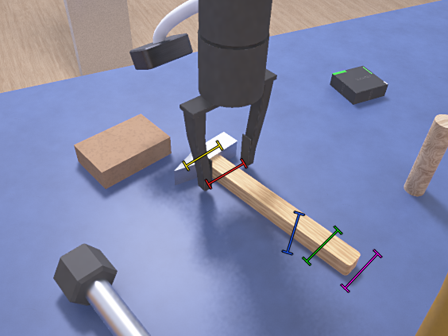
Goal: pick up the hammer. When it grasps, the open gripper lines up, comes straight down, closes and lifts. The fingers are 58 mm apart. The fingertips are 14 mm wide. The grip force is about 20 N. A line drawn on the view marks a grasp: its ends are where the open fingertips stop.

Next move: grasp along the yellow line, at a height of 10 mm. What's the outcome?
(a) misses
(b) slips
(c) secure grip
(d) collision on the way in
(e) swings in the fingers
d
